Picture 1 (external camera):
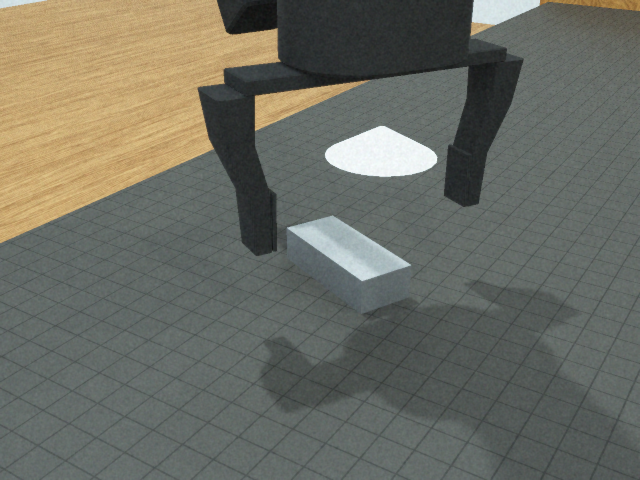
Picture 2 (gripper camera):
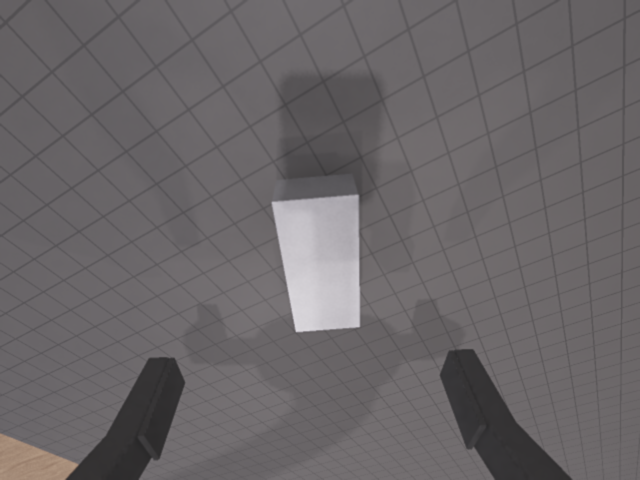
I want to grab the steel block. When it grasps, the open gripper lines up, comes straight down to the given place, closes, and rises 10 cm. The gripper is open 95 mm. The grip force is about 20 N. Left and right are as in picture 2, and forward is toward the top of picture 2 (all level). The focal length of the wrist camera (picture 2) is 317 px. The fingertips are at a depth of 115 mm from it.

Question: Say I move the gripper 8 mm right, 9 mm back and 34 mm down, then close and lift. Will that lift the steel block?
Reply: Yes
